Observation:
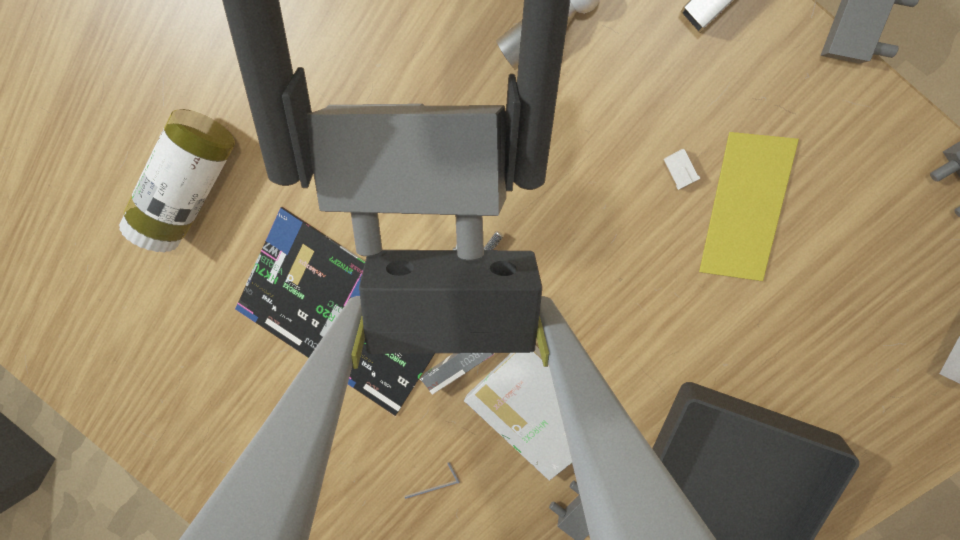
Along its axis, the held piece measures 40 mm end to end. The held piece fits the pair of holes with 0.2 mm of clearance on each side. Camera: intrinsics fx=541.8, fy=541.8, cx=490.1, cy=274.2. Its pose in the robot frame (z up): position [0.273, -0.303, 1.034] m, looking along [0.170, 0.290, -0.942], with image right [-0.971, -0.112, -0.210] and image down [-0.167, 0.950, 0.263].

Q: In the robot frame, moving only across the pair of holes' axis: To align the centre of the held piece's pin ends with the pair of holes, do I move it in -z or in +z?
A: -z
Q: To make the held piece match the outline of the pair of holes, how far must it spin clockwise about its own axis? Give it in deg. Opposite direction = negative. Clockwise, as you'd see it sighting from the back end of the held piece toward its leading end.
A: -13
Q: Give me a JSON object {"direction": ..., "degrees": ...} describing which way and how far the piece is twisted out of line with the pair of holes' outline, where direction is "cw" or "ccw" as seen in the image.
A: {"direction": "cw", "degrees": 13}
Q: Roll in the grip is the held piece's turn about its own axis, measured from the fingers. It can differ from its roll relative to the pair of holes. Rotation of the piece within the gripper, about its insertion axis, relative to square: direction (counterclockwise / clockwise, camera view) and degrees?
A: clockwise, 13°
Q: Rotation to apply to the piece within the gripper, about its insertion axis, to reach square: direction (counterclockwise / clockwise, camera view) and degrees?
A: counterclockwise, 13°
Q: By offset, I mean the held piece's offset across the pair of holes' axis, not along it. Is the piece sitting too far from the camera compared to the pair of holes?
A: Yes
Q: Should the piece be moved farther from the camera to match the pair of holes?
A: No
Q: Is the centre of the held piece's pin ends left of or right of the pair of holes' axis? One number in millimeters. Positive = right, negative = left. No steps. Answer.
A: -9
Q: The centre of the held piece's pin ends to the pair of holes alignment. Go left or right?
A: right
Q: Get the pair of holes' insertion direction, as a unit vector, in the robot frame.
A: [0.00, 0.95, -0.30]
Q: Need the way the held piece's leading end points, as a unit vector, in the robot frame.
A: [-0.11, 0.98, -0.17]
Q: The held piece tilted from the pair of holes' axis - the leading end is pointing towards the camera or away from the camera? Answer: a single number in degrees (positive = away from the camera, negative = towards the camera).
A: -10
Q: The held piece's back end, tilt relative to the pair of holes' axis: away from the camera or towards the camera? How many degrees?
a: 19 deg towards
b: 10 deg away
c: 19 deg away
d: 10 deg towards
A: b
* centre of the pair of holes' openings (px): [451, 268]
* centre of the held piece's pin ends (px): [419, 254]
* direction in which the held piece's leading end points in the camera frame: [0.03, 0.91, 0.42]
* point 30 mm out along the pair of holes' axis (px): [452, 172]
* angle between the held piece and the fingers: 18 deg
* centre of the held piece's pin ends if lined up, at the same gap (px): [451, 255]
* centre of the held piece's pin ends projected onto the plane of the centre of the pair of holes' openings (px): [419, 266]
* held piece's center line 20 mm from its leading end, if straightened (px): [417, 190]
